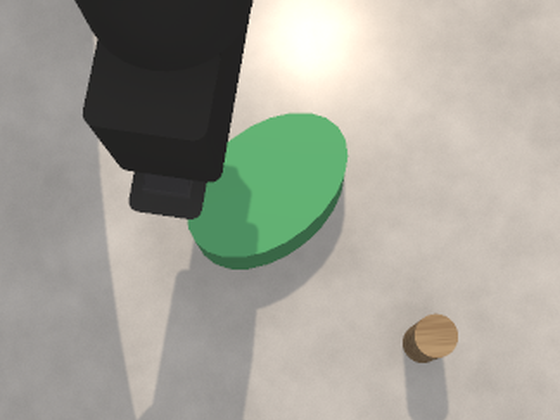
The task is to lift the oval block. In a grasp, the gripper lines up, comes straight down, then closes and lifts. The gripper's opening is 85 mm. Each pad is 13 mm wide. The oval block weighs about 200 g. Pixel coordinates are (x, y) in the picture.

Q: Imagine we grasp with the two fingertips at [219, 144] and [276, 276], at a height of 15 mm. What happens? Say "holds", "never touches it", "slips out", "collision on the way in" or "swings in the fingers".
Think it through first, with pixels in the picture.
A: Way in: clear.
The fingers overlap it by 29 mm from their tips.
Width at the pads: 65 mm
Once gripped, the pads press on it about 5° from head-on.
Weight: about 200 g
Center of mass: [269, 193], 15 mm horizontally from the middle of where it's gripped
The pads can hold that.
Answer: holds
